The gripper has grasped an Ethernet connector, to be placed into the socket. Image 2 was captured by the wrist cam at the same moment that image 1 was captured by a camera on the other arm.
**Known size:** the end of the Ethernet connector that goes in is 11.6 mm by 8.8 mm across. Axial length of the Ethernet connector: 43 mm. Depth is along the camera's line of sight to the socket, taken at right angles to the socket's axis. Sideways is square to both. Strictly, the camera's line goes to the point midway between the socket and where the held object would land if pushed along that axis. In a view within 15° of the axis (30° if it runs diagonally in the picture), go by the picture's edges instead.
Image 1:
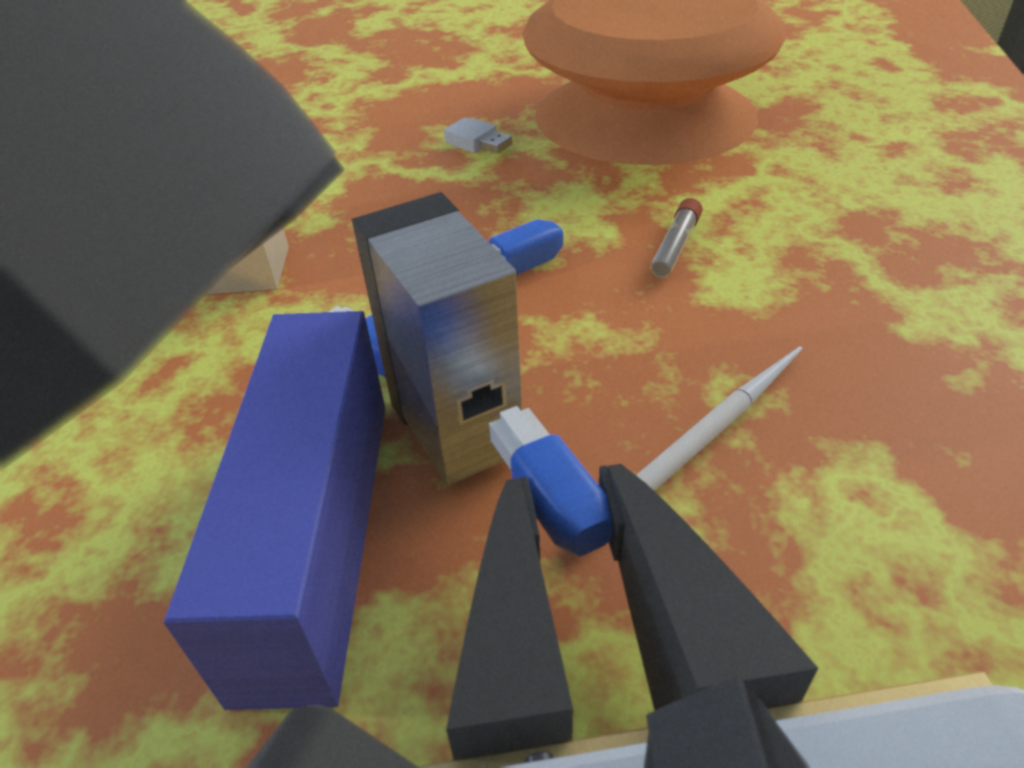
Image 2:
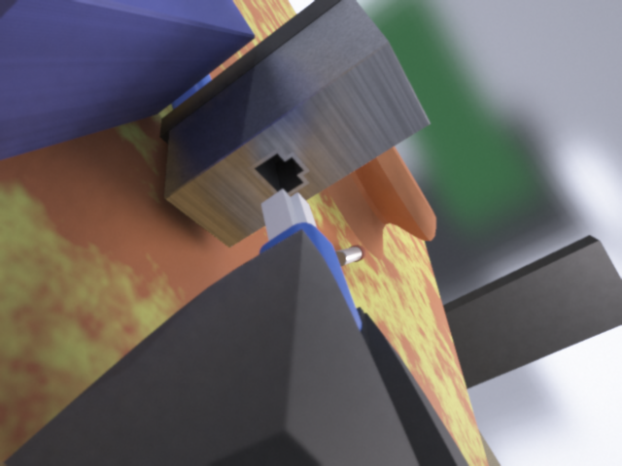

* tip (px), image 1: (509, 424)
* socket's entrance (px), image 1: (482, 403)
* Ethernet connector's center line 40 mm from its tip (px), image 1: (586, 528)
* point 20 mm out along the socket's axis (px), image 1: (518, 451)
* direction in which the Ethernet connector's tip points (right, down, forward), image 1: [-0.44, -0.56, 0.70]
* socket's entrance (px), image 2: (279, 175)
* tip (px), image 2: (285, 209)
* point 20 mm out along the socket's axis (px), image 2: (291, 229)
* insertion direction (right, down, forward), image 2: [-0.17, -0.70, 0.70]
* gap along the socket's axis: 8.7 mm
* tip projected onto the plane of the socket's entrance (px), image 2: (280, 187)
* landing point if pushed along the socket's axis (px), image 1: (494, 404)
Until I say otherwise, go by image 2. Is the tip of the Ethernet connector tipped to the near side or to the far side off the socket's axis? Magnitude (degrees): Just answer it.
far side, 3 degrees
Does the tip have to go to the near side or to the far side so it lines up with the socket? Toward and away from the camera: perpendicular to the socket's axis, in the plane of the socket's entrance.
near side
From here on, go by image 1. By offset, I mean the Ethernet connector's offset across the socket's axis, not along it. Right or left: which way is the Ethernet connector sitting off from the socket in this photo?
right
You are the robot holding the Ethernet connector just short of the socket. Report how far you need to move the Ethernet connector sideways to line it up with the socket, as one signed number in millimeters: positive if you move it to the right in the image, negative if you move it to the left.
-2.4 mm
